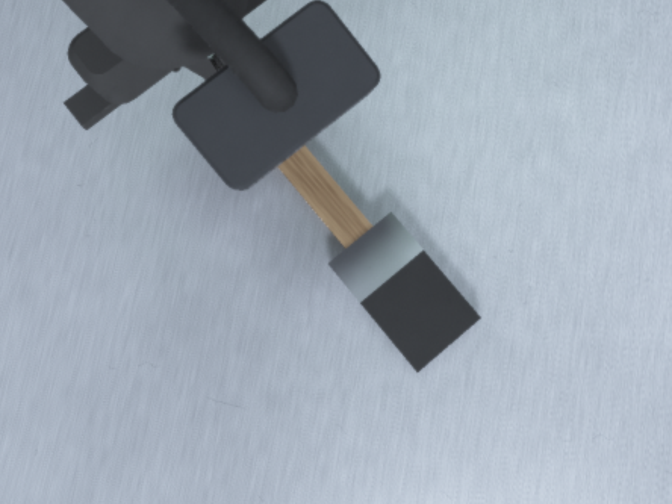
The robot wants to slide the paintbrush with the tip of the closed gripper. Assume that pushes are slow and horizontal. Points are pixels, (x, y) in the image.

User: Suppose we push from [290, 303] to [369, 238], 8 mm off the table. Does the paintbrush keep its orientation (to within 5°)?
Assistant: Yes.

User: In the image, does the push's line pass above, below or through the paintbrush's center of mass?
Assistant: Through it

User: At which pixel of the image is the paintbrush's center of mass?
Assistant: [364, 243]

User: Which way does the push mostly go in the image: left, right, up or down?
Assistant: right
